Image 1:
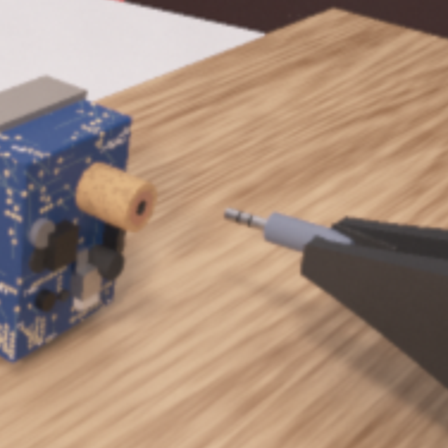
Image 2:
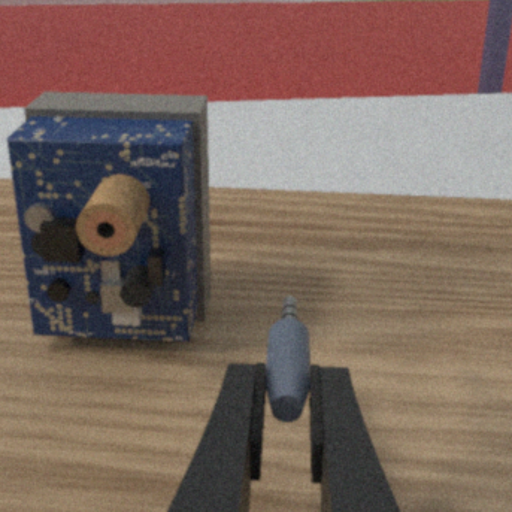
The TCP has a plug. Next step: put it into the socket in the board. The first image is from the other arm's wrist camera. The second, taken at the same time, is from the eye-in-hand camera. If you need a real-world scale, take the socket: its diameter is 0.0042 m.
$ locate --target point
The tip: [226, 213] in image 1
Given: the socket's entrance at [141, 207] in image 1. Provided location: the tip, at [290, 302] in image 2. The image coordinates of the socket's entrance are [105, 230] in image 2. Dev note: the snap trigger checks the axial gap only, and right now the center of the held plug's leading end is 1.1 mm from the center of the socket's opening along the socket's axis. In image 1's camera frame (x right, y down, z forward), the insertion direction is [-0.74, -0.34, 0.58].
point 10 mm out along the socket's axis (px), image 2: [92, 254]

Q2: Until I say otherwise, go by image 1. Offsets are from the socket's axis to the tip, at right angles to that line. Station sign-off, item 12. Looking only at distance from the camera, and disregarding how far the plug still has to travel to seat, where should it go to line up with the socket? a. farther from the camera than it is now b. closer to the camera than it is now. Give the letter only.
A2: b

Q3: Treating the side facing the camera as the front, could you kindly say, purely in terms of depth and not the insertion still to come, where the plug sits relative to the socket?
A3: Behind it
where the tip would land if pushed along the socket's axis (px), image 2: [290, 299]
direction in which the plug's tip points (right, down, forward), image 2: [0.06, -0.26, 0.96]

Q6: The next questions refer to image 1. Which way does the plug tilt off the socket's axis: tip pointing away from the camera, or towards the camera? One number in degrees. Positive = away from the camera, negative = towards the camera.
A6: 3
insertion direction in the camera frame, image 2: [0.05, -0.36, 0.93]
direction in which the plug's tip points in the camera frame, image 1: [-0.74, -0.25, 0.63]
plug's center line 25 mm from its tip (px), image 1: [309, 238]
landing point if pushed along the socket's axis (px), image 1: [222, 212]

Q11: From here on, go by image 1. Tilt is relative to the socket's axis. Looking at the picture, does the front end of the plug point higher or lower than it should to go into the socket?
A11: lower

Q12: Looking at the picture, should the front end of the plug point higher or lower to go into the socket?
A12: higher
